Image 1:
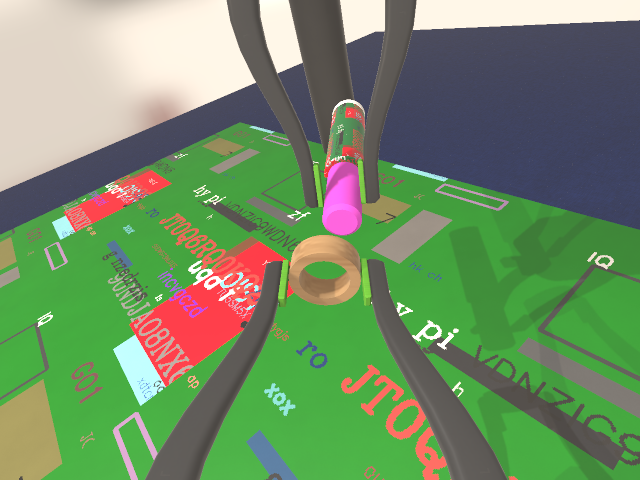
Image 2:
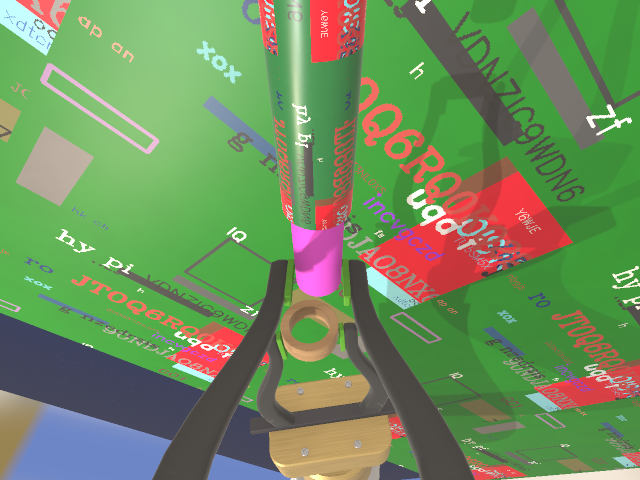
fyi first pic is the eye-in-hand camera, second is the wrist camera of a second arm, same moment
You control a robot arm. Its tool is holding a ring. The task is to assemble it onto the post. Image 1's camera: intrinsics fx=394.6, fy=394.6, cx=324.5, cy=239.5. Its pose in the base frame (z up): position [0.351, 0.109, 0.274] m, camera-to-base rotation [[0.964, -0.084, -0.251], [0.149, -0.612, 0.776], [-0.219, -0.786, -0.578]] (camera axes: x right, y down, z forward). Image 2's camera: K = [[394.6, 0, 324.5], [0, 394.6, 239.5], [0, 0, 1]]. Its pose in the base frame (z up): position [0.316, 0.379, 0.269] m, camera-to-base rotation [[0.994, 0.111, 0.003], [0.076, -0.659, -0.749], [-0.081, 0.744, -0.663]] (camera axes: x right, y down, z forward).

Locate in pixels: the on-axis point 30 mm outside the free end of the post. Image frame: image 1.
[338, 269]
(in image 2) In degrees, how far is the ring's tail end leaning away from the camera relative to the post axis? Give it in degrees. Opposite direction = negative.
-0.7
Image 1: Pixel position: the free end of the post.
[341, 222]
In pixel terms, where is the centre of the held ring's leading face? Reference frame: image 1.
[325, 261]
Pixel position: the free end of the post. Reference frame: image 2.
[318, 280]
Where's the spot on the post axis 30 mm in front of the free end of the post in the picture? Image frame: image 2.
[319, 317]
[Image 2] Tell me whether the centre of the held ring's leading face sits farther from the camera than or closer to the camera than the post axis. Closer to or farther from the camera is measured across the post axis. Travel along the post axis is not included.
closer
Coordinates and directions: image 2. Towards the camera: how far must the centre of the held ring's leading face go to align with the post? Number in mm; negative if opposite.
-3.5
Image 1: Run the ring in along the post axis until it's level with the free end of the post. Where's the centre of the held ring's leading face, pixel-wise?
[330, 216]
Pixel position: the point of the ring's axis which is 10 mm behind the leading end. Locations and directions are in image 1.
[324, 280]
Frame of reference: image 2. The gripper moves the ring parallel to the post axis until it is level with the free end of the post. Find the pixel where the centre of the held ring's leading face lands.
[307, 288]
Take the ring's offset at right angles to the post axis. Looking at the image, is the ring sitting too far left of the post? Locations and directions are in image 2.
Yes
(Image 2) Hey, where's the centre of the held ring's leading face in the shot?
[309, 324]
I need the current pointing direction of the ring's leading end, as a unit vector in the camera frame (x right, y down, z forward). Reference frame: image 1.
[0.05, -0.62, 0.78]
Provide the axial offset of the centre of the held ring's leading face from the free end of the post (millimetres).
29.6 mm
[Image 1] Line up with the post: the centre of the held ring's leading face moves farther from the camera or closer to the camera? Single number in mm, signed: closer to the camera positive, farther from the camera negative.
-2.9
